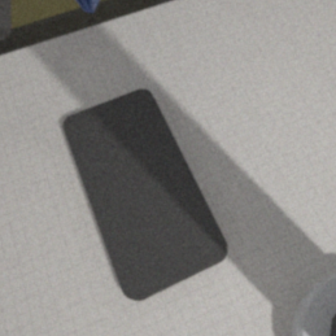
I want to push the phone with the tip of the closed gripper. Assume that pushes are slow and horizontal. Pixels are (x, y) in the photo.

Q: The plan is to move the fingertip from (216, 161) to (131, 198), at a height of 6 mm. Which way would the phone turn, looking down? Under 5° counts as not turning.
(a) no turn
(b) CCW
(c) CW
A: c
